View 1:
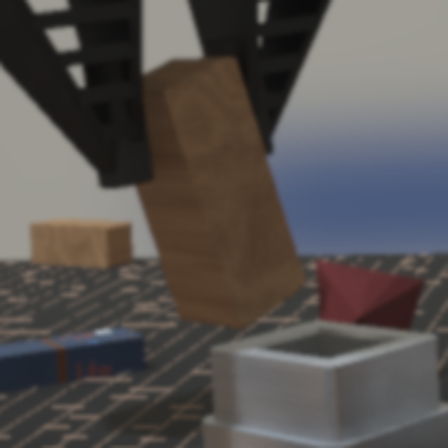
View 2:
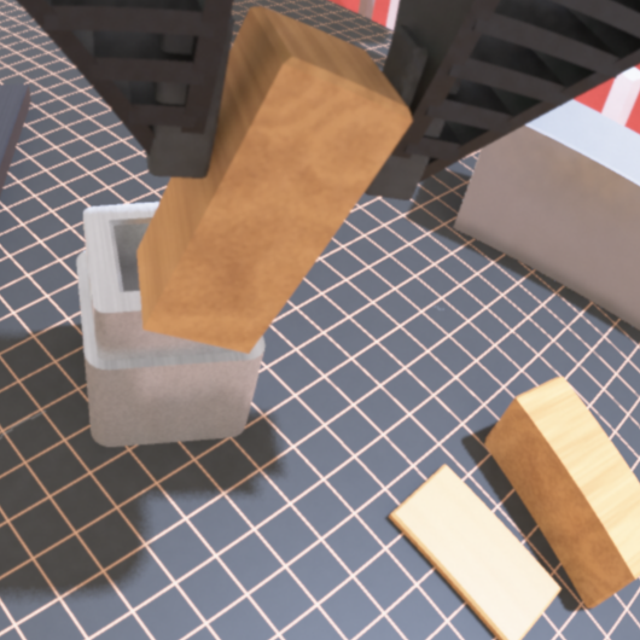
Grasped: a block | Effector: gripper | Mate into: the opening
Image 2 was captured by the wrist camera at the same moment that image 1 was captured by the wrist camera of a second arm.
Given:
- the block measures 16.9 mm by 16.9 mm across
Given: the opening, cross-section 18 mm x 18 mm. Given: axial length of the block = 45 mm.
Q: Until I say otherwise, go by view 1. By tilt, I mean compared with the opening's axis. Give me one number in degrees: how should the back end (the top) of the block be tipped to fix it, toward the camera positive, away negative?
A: -13.4°
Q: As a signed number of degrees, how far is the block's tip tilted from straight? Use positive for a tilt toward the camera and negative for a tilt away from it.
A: -13.4°
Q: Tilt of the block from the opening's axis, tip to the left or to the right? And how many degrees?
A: Right, 14.1°
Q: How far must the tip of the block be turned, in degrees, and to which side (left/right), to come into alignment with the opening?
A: 14.1 degrees, left
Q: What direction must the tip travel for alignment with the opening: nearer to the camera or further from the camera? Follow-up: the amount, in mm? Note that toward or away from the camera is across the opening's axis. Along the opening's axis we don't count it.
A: Nearer, 12 mm
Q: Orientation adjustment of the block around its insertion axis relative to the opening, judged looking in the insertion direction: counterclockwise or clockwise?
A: counterclockwise
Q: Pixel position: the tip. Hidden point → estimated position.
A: (244, 304)
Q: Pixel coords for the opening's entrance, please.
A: (323, 342)
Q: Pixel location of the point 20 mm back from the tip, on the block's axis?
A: (211, 204)
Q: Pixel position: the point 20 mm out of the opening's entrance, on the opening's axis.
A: (317, 225)
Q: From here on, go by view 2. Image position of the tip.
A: (189, 304)
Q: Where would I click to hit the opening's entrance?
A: (168, 250)
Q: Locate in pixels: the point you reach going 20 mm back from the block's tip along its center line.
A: (246, 206)
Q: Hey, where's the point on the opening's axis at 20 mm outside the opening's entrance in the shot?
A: (172, 155)
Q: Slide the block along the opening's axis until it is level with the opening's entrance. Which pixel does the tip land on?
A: (187, 325)
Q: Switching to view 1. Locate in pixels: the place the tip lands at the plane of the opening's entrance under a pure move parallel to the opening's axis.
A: (246, 332)
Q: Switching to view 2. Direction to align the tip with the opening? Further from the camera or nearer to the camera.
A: Further
